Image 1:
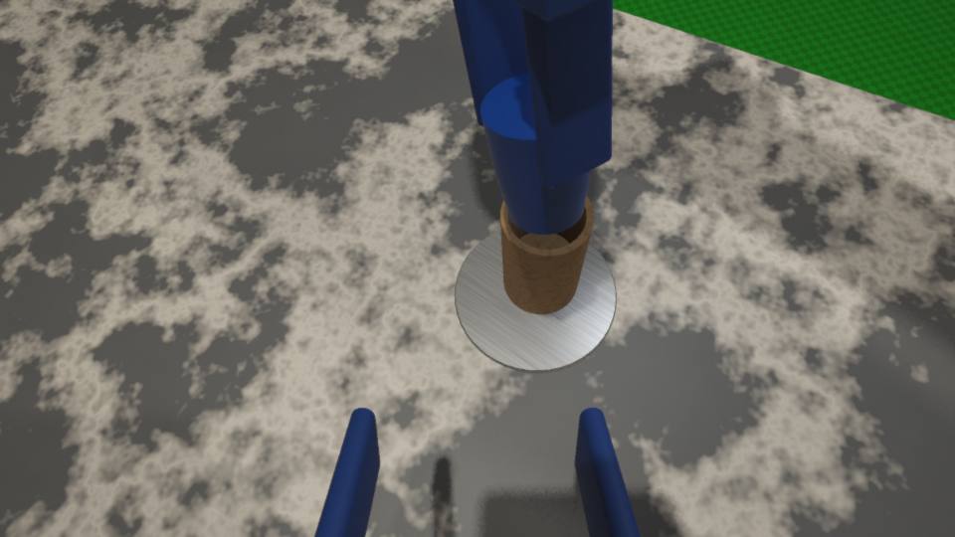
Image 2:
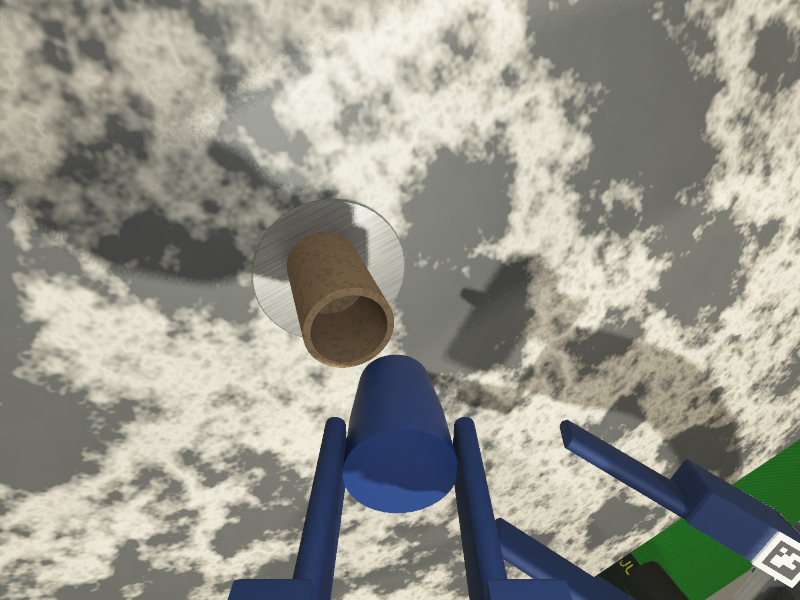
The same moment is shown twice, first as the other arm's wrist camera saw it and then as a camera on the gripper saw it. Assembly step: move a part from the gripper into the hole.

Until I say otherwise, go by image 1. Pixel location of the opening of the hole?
(546, 214)
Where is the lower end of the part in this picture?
(545, 207)
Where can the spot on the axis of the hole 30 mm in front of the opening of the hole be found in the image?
(550, 173)
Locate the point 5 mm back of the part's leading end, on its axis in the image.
(545, 197)
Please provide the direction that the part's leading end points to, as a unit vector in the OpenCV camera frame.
[0.15, 0.63, 0.76]
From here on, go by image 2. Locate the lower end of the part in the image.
(394, 383)
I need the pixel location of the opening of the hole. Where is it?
(350, 330)
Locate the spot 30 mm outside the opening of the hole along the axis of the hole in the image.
(367, 371)
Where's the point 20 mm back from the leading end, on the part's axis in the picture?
(397, 418)
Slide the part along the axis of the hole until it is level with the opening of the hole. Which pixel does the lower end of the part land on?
(375, 343)
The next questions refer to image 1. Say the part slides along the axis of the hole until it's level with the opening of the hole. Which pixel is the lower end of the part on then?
(542, 244)
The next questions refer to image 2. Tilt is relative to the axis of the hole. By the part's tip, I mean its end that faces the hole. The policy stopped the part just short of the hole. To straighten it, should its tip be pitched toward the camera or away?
Its tip should be pitched toward the camera.
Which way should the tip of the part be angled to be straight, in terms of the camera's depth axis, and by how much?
Toward the camera, 7°
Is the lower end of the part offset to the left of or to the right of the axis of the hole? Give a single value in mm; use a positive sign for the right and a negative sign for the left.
7.7
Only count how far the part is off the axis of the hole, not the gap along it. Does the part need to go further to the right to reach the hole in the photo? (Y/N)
N
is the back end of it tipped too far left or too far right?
left
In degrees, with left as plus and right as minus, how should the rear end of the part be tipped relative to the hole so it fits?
-13°
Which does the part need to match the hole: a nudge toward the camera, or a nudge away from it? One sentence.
It needs a nudge toward the camera.
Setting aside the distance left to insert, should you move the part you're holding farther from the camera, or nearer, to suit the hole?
Nearer
